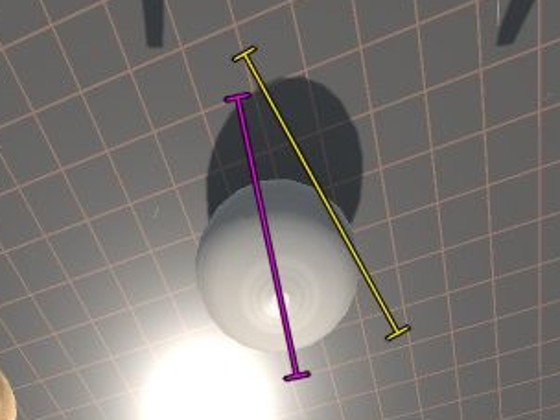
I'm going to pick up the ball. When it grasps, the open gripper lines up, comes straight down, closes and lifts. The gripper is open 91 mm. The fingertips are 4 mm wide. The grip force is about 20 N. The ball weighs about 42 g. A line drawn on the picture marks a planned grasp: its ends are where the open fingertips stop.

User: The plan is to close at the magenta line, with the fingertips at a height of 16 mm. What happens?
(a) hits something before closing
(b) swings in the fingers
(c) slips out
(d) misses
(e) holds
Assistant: e
